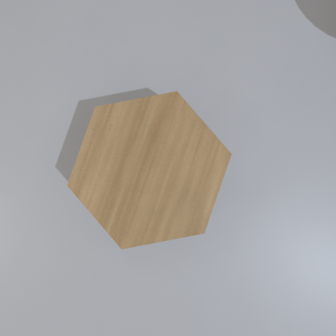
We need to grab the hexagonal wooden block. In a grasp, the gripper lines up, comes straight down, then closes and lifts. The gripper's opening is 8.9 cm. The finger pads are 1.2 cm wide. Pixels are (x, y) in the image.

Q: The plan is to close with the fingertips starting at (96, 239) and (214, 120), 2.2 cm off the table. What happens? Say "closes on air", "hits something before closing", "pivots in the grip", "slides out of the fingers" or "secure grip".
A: secure grip
